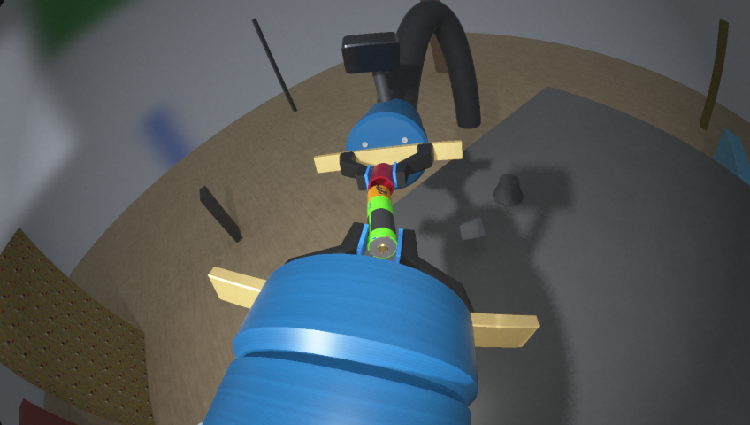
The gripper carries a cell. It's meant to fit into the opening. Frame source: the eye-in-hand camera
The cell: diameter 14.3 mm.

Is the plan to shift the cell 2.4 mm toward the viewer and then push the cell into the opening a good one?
Not yet. That move goes the wrong way. Tilt the cell's rear end 8° to the left, pivoting on its tip. Move the cell 2.4 mm away from the viewer. Then guide it straight in.
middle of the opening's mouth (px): x=380, y=188
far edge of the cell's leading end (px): x=377, y=204
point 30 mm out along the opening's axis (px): x=375, y=212
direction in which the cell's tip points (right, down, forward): [-0.03, -0.55, 0.83]
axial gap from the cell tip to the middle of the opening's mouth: 14.2 mm
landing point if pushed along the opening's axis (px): x=381, y=184
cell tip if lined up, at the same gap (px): x=378, y=198
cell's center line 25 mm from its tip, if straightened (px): x=374, y=217
